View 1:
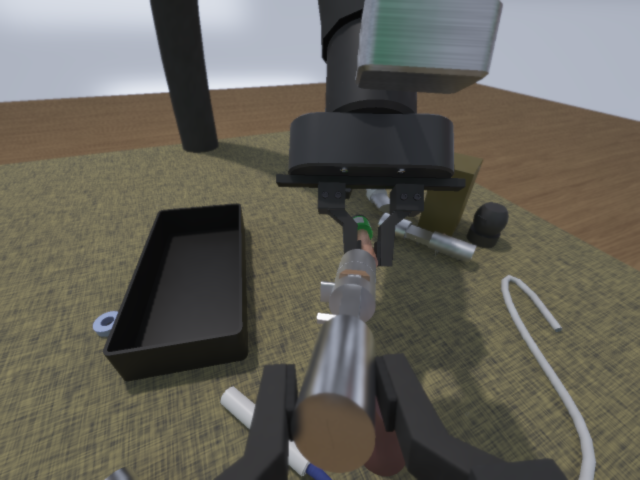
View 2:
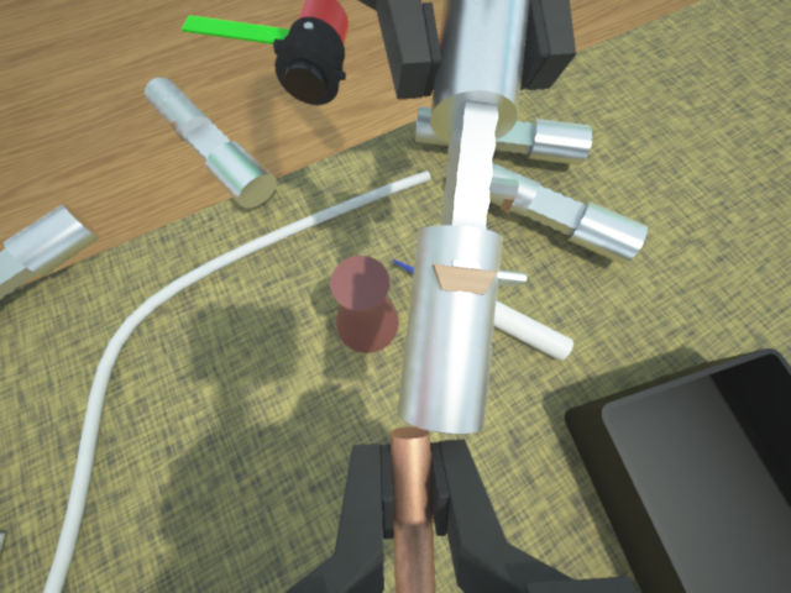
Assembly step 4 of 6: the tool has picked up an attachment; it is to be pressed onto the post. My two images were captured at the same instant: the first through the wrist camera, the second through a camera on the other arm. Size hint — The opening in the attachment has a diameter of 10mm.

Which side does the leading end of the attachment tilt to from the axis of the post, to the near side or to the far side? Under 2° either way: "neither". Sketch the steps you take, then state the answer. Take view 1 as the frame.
Leading end at (357, 265)
50 mm back along its center line: (350, 310)
If it were straight, that would be at (367, 315)
The difference has a component of 7.7 px to the near side
At about 1.97 px/mm, that's 7.7 / 1.97 = 3.9 mm
Its back end leans asin(3.9 / 50) = 4° that way, so its leading end points to the far side
=> far side
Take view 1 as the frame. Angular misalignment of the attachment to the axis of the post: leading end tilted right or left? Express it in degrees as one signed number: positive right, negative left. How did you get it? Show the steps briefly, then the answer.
Leading end at (357, 265)
50 mm back along its center line: (350, 310)
If it were straight, that would be at (367, 315)
The difference has a component of 14.7 px left
At about 2.31 px/mm, that's 14.7 / 2.31 = 6.4 mm
Its back end leans asin(6.4 / 50) = 7° that way, so its leading end points right
=> 7
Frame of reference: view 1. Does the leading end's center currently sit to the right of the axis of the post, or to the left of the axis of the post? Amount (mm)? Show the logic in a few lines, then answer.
Leading end at (357, 265), post at (369, 263)
Gap along the axis ≈ 2.8 mm
Pushed straight on, it lands at (357, 263)
Its miss has a component of 12.2 px left
Scale that way ≈ 1.68 px/mm
Offset = 12.2 / 1.68 = 7.3 mm
=> left, 7.3 mm
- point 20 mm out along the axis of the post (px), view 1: (374, 279)
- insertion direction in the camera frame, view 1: [0.04, -0.35, 0.94]
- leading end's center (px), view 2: (439, 419)
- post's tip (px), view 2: (409, 432)
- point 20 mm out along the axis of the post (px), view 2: (406, 349)
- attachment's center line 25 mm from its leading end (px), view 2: (450, 317)
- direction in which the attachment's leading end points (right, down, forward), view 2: [-0.11, 0.99, -0.03]
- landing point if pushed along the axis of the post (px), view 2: (440, 430)
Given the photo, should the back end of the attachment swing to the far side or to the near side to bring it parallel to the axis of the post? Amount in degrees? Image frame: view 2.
far side, 1°
